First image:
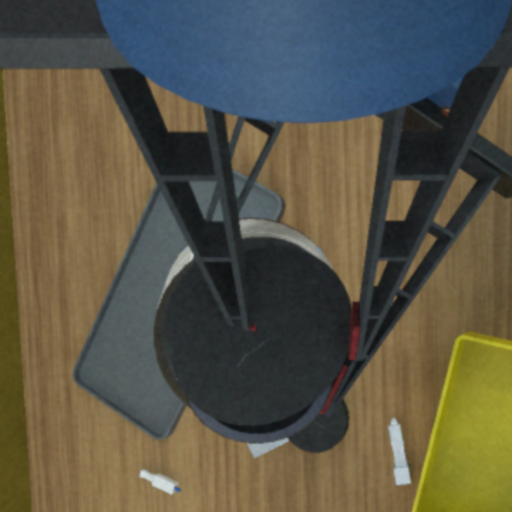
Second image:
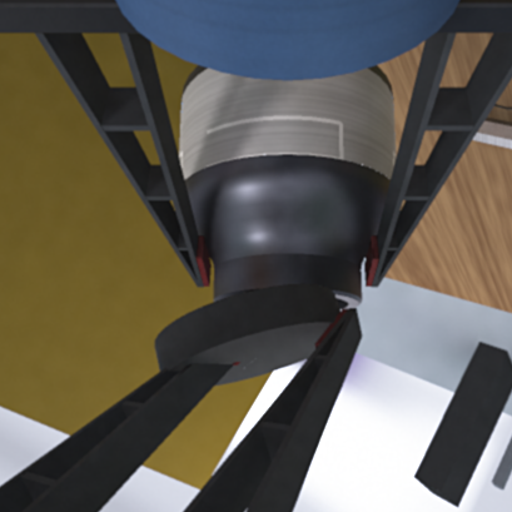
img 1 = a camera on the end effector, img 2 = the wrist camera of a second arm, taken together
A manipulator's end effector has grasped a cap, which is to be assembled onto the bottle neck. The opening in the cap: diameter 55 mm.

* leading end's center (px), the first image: (254, 327)
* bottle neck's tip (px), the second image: (287, 305)
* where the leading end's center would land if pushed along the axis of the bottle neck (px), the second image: (247, 294)
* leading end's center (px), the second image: (247, 323)
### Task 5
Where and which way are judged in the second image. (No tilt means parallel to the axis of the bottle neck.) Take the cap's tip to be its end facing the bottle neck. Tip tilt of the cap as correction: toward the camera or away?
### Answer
As correction, the tip should be tilted 8° toward the camera.
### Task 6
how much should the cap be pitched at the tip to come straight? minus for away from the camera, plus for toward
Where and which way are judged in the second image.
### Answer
+8°
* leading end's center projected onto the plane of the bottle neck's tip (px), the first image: (253, 317)
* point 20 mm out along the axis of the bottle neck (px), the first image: (260, 409)
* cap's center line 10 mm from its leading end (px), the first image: (265, 339)
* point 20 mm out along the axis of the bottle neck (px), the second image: (287, 361)
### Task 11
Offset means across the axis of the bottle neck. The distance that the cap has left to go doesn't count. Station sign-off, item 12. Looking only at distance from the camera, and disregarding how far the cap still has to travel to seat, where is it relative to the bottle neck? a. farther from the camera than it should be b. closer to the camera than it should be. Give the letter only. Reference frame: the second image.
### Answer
b
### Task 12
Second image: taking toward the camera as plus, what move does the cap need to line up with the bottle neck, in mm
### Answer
-19.7 mm
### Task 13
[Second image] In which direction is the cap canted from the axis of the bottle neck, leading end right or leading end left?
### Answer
left
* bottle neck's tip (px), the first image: (258, 381)
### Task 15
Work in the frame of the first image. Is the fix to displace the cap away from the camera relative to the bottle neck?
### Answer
Yes
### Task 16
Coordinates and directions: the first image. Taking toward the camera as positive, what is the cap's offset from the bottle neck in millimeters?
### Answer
24.0 mm
